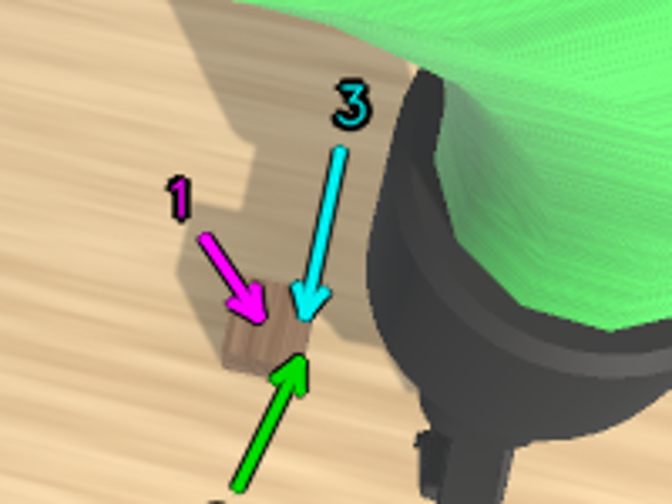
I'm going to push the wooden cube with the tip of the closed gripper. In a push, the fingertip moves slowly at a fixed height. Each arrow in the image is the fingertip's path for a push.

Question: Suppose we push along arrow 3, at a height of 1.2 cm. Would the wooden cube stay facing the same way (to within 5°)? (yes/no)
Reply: no
